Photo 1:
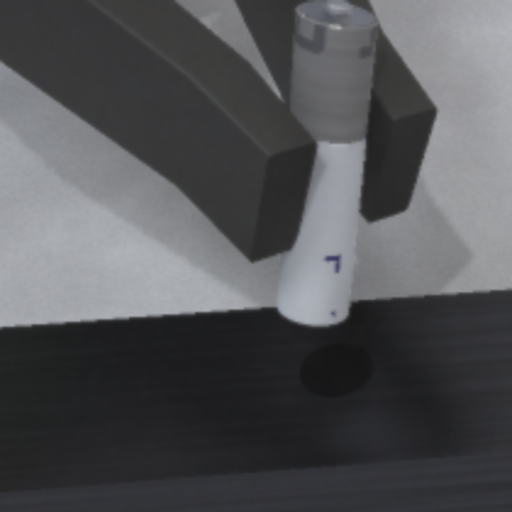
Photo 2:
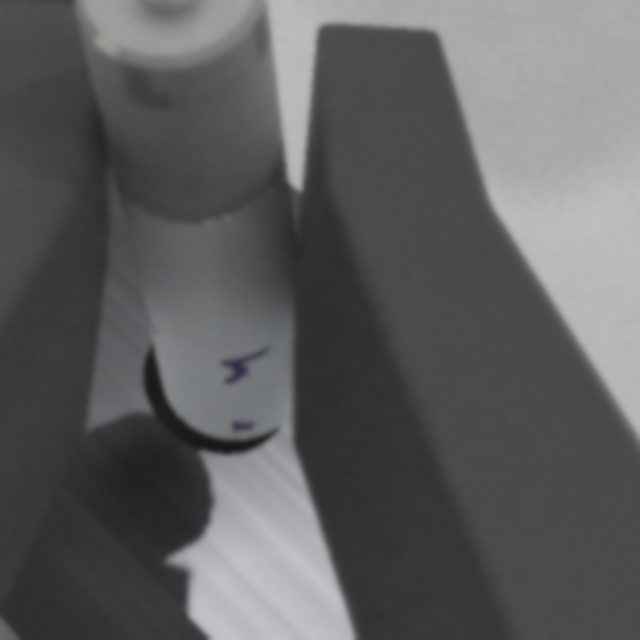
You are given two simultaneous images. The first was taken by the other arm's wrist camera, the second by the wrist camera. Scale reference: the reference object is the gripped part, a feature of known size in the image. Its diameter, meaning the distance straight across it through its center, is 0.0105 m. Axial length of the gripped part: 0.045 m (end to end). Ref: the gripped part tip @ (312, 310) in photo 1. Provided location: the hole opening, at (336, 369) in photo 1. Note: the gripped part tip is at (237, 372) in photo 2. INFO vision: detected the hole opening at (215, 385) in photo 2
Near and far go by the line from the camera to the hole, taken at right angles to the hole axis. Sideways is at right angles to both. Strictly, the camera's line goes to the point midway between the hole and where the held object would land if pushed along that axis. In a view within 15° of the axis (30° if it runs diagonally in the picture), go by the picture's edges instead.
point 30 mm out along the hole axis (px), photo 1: (294, 217)
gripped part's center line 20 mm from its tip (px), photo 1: (323, 184)
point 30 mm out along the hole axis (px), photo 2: (345, 159)
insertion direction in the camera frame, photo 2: [-0.23, 0.65, 0.72]
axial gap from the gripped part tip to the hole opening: 9 mm
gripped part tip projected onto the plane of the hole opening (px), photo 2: (201, 433)
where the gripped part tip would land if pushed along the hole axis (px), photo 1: (324, 352)
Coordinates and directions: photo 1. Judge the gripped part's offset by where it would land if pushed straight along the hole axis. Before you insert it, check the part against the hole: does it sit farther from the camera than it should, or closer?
Farther
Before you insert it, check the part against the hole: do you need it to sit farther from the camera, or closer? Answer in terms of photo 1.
Closer
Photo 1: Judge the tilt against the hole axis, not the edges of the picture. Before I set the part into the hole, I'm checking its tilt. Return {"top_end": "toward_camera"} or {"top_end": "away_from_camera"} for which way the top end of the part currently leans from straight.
{"top_end": "away_from_camera"}
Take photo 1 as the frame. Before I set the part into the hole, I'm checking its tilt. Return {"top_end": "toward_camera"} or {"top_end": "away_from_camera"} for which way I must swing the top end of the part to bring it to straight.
{"top_end": "toward_camera"}
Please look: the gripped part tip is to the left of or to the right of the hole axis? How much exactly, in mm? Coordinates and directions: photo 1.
1 mm left
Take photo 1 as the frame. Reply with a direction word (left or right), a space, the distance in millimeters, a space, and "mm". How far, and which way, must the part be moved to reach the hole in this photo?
right 1 mm
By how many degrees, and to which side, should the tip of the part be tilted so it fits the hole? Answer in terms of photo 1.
17.7° to the right
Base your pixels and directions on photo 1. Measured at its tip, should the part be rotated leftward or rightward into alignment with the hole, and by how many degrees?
Rightward, 17.7°
